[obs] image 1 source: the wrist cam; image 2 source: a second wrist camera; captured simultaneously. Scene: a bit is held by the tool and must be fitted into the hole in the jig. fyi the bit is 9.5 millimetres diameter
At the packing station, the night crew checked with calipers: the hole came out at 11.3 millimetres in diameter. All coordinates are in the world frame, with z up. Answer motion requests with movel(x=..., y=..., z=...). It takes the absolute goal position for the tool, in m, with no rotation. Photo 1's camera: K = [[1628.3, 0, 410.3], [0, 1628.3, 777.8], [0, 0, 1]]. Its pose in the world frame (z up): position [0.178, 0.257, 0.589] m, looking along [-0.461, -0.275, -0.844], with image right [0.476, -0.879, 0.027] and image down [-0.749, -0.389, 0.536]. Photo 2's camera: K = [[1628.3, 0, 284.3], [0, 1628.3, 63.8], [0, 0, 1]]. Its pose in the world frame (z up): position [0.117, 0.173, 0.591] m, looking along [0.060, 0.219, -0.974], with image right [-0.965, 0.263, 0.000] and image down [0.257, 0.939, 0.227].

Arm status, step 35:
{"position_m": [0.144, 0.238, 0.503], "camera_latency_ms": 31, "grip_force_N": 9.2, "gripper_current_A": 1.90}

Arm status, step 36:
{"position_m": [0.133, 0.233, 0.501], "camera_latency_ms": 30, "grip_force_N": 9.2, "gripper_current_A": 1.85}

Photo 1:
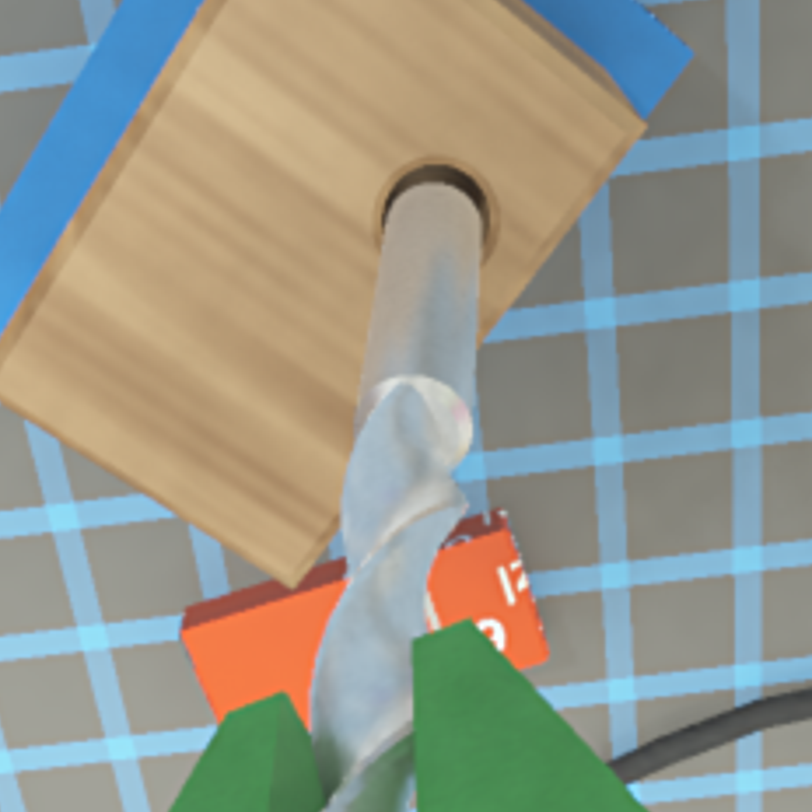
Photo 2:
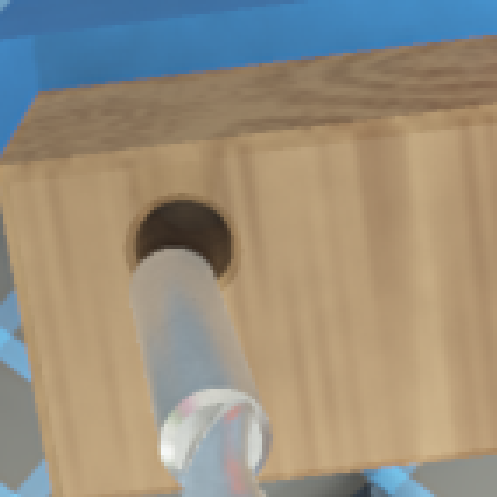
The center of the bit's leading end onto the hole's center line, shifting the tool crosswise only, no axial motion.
movel(x=0.132, y=0.232, z=0.501)
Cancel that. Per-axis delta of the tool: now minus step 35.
[-0.011, -0.005, -0.002]
